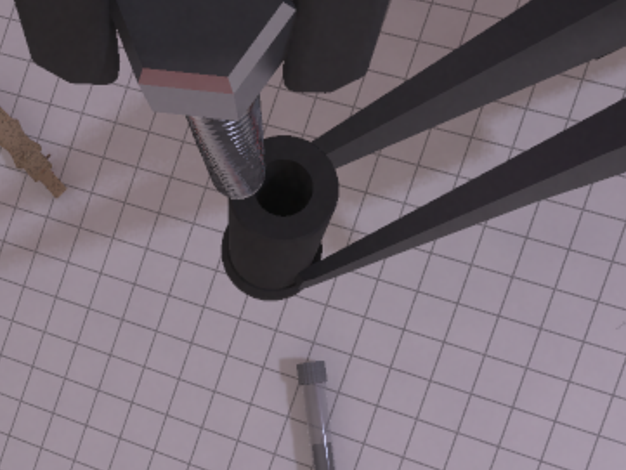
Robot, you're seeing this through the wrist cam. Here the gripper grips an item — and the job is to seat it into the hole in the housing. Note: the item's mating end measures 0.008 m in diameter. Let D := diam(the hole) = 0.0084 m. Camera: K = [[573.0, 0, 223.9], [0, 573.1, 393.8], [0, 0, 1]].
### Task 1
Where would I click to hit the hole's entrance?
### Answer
[283, 187]
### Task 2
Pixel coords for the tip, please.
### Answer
[238, 172]
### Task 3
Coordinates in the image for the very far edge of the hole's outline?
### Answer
[286, 159]
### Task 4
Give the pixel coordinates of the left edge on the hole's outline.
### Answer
[254, 185]
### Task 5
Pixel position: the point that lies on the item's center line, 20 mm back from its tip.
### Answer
[224, 112]
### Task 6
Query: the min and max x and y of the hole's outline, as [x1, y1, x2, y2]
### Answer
[253, 159, 313, 216]
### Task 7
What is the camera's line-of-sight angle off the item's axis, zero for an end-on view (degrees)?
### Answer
18
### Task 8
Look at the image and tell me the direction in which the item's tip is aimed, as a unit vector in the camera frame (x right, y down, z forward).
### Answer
[0.10, -0.07, 0.99]
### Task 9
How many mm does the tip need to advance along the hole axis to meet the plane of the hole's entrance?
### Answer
0.7 mm
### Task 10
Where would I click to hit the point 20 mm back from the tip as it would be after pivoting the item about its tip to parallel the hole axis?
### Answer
[239, 85]
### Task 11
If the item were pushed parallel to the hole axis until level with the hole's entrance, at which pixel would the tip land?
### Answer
[238, 174]
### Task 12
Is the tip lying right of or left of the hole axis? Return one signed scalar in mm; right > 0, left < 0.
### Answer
-6.6
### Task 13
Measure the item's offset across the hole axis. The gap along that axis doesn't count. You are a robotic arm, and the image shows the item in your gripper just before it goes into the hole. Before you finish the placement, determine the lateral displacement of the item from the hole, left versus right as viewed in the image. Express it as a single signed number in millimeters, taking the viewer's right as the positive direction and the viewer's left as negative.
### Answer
-6.6 mm
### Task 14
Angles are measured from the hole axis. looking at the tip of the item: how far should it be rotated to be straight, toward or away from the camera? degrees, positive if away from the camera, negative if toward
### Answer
-9°
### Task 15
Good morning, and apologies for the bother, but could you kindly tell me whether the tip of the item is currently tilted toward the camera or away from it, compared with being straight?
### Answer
Away
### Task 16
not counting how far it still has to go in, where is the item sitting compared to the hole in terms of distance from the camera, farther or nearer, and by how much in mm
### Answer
farther, 1.3 mm
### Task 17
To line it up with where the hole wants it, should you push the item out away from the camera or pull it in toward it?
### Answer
Pull in
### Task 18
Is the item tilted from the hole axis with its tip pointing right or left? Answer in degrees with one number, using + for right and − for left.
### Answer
4
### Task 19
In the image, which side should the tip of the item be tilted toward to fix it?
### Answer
Left
